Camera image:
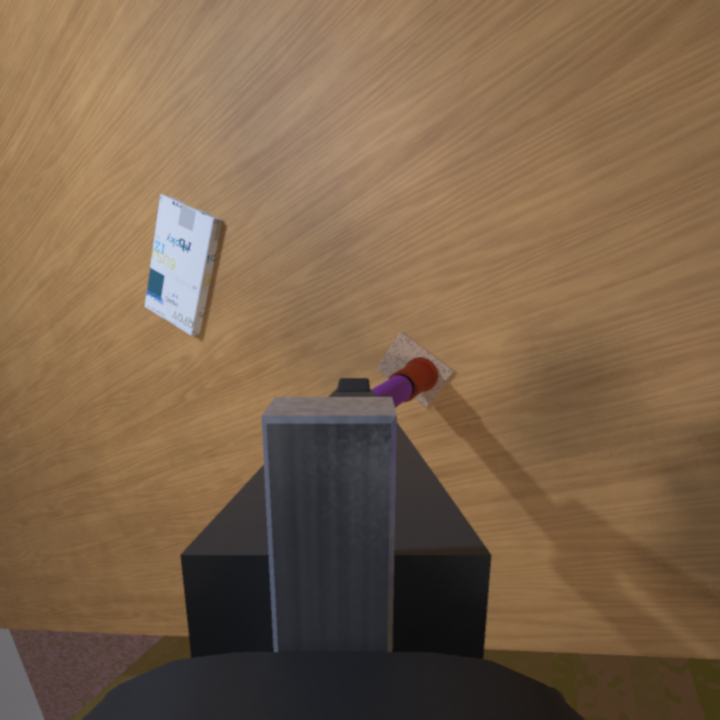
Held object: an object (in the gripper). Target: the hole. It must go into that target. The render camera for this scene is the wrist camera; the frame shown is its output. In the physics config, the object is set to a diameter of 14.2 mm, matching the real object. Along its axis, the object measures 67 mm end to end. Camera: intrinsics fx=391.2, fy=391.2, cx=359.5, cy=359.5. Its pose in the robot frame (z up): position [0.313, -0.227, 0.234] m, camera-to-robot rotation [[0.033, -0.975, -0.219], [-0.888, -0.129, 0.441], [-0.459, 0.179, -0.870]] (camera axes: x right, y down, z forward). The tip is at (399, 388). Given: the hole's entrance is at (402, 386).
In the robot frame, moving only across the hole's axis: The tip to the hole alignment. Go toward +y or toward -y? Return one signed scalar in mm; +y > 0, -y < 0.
0
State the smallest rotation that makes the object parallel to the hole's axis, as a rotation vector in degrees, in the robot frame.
[0, 0, 0]
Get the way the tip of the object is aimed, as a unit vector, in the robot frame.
[0.00, 0.00, -1.00]
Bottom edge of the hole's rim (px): (401, 399)
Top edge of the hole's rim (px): (402, 373)
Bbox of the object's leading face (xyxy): [387, 375, 412, 400]
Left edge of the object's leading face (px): (387, 386)
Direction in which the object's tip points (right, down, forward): [0.46, -0.18, 0.87]
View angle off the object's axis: 26°
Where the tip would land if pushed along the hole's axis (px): (402, 386)
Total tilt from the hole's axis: 0°
